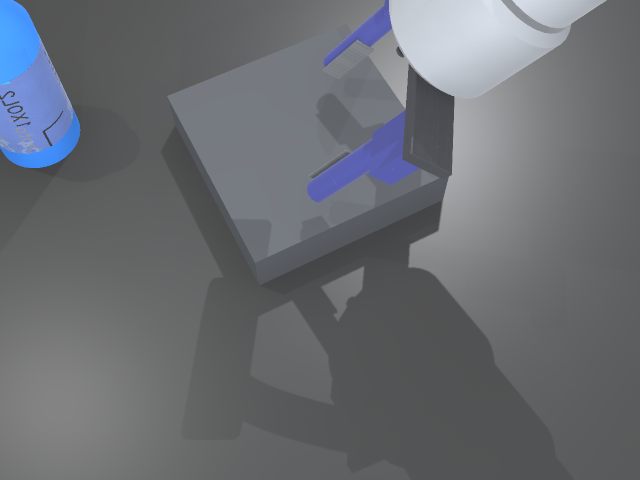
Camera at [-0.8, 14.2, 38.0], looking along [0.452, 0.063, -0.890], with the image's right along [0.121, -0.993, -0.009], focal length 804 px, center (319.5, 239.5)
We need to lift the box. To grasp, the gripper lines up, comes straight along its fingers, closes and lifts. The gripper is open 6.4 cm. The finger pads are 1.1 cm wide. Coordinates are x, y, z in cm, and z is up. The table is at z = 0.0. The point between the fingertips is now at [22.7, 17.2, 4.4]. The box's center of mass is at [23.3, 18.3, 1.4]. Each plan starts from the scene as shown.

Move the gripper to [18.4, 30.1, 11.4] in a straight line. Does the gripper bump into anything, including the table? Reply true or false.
false

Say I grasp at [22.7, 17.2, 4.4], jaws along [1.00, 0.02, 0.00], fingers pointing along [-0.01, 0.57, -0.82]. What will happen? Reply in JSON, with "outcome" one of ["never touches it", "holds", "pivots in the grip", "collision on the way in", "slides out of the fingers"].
{"outcome": "never touches it"}
